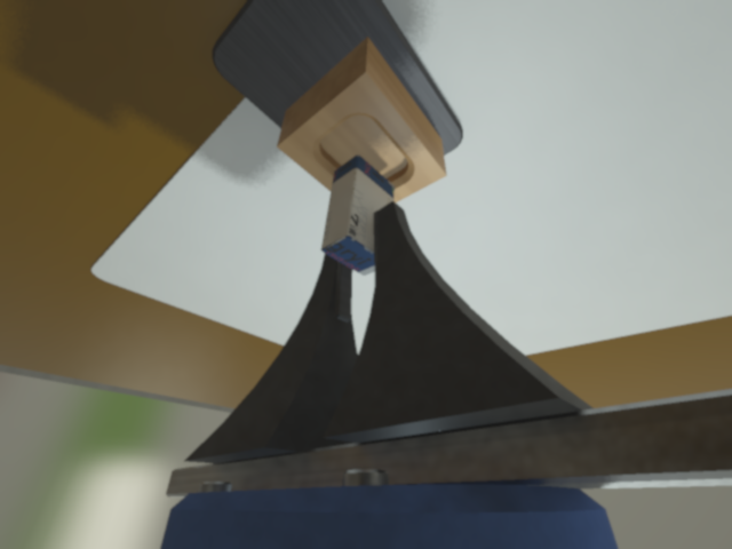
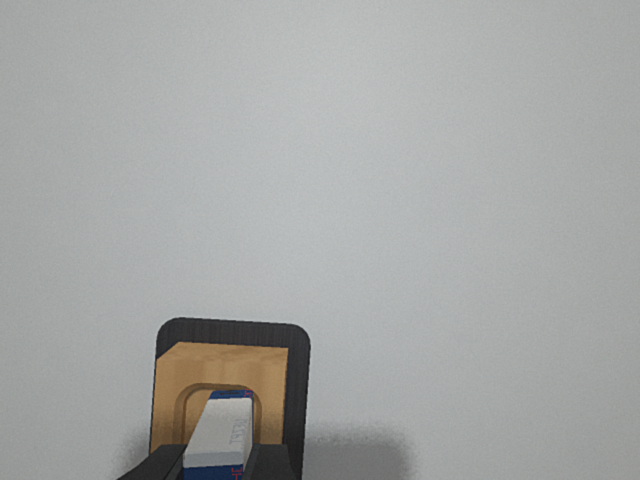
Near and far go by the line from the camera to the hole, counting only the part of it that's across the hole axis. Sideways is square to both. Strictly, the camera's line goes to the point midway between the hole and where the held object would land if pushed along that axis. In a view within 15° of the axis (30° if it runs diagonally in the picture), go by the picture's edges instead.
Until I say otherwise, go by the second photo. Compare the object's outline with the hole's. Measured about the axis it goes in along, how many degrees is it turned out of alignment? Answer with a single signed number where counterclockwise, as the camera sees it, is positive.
+4 degrees

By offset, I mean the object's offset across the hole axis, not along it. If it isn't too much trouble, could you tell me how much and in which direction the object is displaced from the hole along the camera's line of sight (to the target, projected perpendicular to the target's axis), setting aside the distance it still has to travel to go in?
5 mm toward the camera

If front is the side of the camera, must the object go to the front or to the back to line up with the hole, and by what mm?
To the back, 5 mm.

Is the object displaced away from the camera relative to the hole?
No

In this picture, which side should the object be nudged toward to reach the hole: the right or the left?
It should be nudged toward the left.

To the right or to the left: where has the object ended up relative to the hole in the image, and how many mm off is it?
To the right, 2 mm

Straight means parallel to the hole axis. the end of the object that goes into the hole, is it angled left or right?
left

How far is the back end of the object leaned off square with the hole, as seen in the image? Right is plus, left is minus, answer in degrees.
3°

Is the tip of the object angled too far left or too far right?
Too far left
